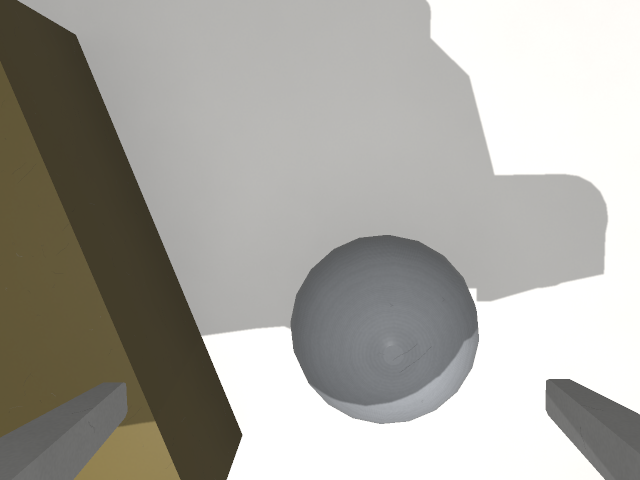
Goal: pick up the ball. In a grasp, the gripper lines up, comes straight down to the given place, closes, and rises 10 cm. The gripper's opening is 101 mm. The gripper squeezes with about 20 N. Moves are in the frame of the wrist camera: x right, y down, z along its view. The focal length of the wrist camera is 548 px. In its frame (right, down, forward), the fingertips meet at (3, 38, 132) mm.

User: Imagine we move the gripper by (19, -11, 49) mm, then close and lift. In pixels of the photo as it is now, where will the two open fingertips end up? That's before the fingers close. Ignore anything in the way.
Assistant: (235, 322) and (541, 319)

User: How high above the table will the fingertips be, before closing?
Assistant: 33 mm

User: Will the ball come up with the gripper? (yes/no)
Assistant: yes
